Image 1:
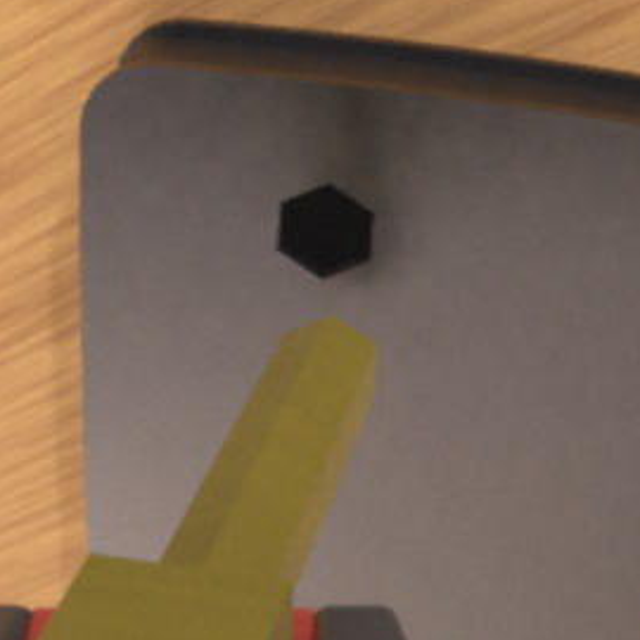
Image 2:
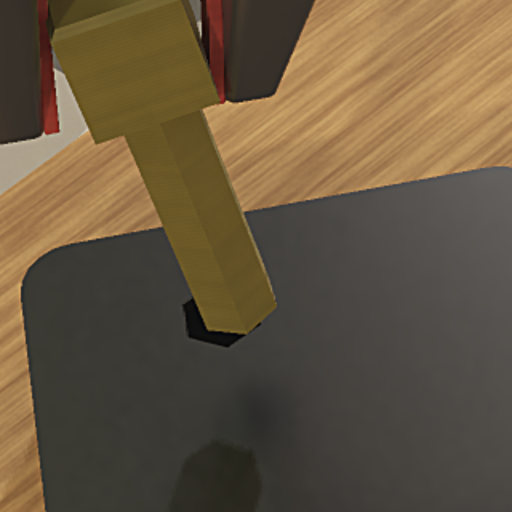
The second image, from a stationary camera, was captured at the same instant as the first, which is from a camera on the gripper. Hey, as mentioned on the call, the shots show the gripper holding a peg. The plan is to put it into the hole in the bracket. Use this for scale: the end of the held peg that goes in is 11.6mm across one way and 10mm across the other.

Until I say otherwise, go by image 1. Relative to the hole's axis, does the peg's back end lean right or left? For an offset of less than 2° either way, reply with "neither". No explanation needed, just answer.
Left
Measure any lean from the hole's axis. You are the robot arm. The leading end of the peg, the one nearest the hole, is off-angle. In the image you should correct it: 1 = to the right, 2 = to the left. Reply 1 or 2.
2
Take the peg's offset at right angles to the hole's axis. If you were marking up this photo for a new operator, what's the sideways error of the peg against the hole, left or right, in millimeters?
Right, 4 mm
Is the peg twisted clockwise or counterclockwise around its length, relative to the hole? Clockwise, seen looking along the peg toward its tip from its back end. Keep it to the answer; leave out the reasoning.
Counterclockwise
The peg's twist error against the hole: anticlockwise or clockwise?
The twist error is anticlockwise.
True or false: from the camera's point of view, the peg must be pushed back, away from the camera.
False
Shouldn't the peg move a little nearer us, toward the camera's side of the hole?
Yes
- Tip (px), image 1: (330, 362)
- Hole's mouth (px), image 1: (324, 233)
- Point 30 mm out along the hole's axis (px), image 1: (289, 369)
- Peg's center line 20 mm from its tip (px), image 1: (282, 462)
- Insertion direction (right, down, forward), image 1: [0.10, -0.62, 0.78]
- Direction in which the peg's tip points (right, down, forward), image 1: [0.22, -0.59, 0.78]
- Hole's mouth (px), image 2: (221, 313)
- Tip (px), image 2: (237, 302)
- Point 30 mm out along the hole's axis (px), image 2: (193, 178)
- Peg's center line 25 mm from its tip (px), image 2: (191, 189)
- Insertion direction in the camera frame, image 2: [0.10, 0.62, 0.78]
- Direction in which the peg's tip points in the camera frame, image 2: [0.22, 0.60, 0.77]
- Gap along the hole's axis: 13 mm
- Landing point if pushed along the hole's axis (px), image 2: (249, 358)
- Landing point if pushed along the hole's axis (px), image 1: (342, 305)
